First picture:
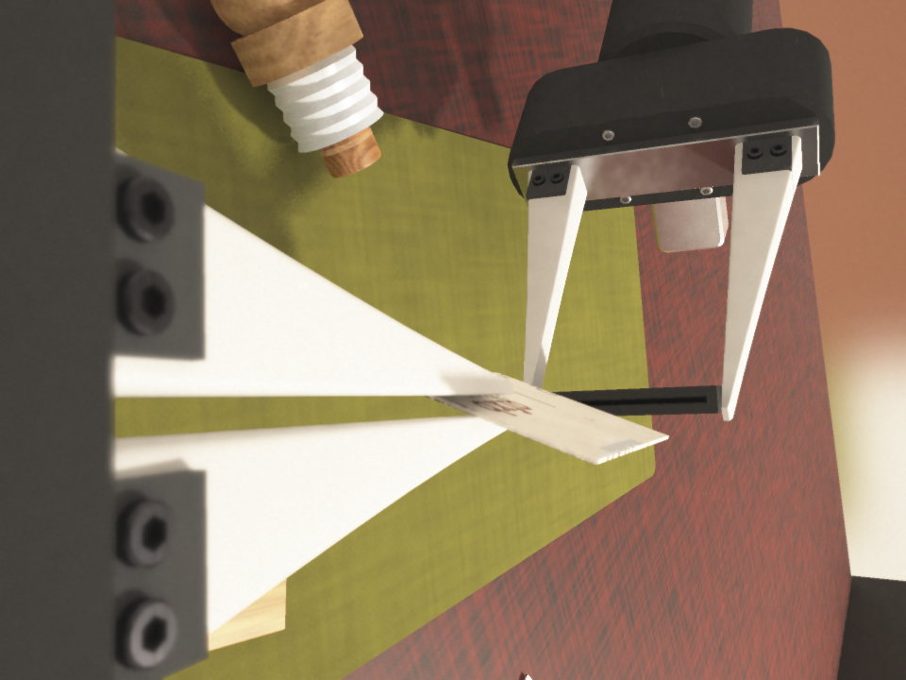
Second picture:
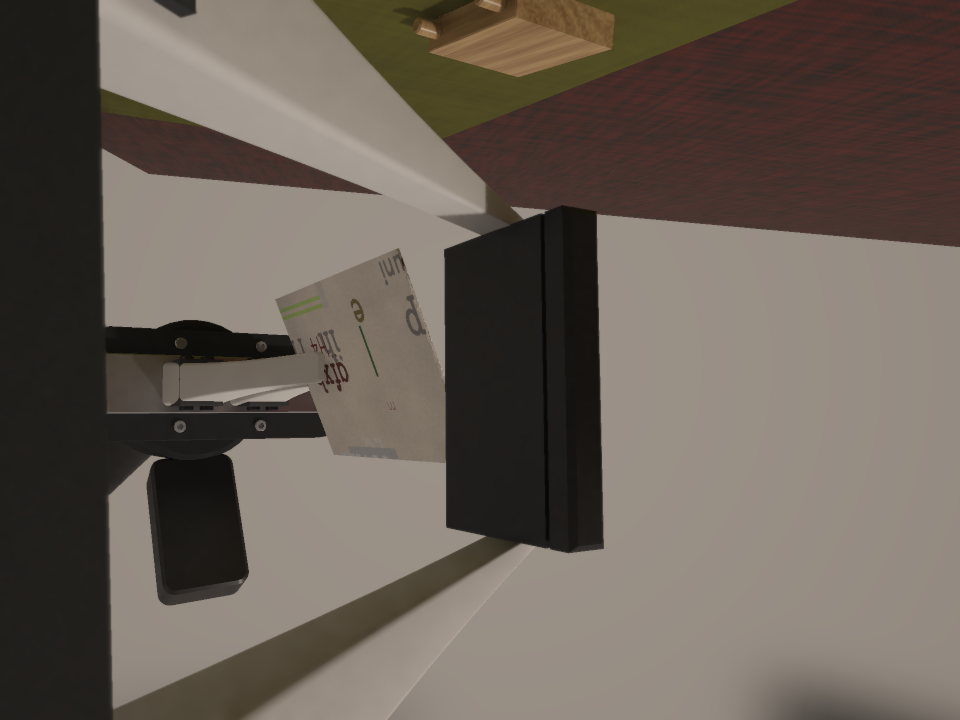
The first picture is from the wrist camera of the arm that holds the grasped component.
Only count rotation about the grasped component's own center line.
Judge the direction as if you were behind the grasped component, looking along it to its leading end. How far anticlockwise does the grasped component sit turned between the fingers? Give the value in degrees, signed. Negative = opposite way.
-22

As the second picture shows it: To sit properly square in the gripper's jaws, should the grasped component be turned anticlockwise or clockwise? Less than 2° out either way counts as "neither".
Clockwise

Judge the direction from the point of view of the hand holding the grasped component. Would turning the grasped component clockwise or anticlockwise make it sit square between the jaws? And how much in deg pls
Anticlockwise, 22°

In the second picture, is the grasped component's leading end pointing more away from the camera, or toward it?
Toward
